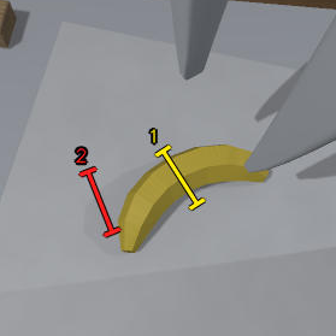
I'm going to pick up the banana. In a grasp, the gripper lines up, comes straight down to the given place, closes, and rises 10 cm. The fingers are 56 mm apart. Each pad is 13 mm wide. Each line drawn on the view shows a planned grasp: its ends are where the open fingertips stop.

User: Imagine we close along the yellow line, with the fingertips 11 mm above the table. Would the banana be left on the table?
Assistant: No.
